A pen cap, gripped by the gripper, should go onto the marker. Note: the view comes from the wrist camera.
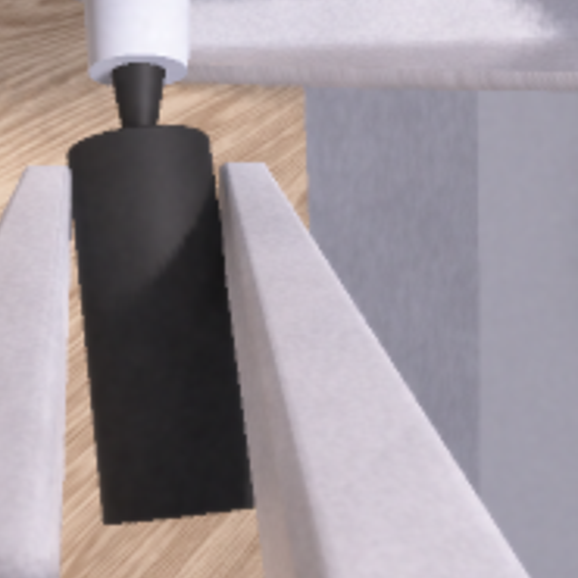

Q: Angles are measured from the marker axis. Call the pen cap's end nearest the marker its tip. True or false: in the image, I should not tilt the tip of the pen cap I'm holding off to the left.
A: True
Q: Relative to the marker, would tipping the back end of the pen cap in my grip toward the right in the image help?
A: No
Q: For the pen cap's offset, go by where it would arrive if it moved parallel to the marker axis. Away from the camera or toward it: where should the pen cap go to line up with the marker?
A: Away from it
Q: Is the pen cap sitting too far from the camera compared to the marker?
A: No
